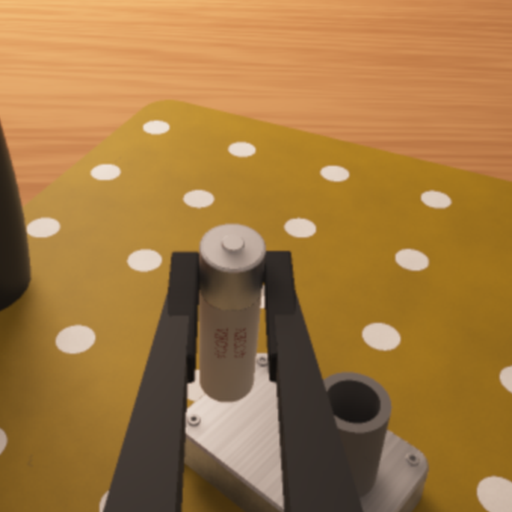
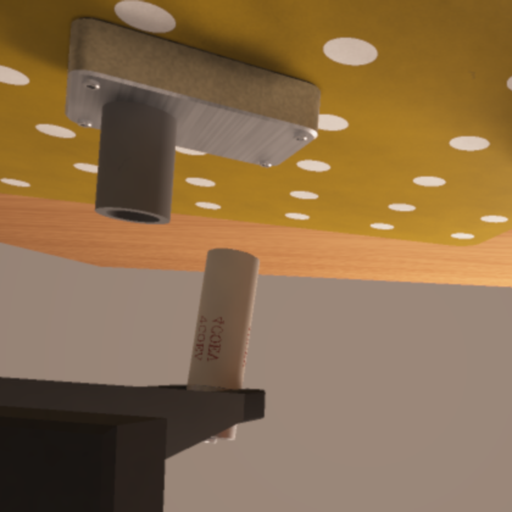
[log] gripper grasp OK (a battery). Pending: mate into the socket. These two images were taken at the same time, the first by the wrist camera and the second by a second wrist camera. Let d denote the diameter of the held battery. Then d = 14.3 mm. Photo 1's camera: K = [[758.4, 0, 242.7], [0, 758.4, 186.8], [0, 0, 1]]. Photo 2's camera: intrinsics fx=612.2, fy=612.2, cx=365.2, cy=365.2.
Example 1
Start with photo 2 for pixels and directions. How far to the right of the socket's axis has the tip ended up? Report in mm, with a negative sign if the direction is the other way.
28
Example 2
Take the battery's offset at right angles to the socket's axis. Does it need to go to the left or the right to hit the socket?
left
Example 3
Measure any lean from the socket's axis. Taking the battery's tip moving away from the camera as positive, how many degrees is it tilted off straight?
7°
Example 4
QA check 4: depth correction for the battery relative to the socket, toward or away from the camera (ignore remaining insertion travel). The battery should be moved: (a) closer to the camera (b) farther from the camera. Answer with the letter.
b
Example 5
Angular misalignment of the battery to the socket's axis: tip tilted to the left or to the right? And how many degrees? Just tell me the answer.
4 degrees right
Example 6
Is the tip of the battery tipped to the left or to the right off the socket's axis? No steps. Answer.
right
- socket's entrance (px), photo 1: (353, 401)
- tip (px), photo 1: (226, 379)
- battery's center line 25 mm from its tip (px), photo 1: (229, 319)
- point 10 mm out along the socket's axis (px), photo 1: (357, 375)
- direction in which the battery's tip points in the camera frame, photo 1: [-0.04, 0.74, 0.67]
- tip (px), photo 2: (234, 255)
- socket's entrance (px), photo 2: (133, 216)
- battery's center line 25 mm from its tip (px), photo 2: (220, 344)
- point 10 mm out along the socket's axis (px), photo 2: (130, 250)
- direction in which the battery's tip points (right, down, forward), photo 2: [0.11, -0.99, 0.13]
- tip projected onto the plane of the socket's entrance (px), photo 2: (237, 216)
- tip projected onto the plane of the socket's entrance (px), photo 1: (225, 407)
